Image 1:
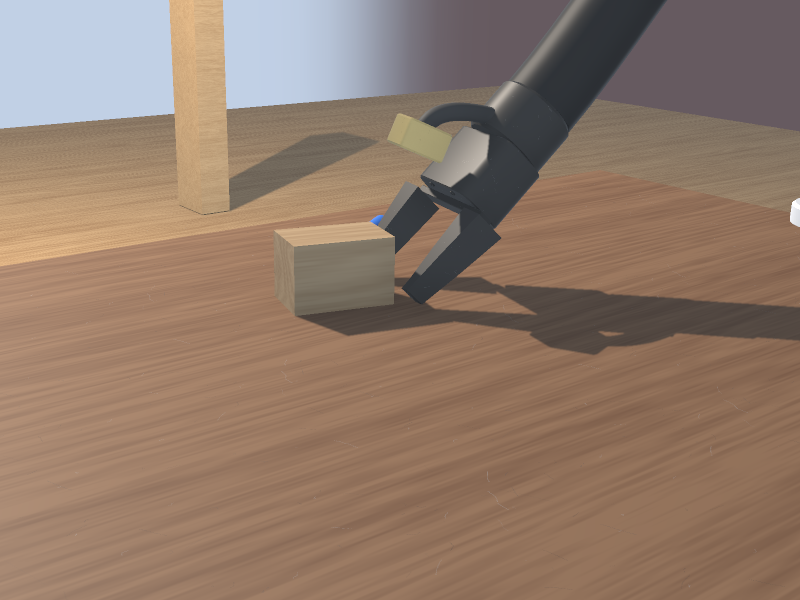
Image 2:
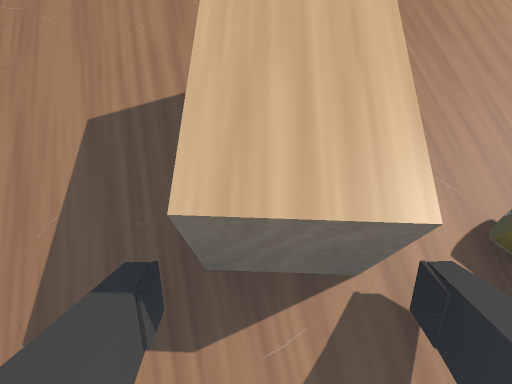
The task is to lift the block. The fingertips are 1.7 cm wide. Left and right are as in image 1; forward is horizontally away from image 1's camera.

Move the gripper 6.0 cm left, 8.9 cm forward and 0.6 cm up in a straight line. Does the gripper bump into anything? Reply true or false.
true
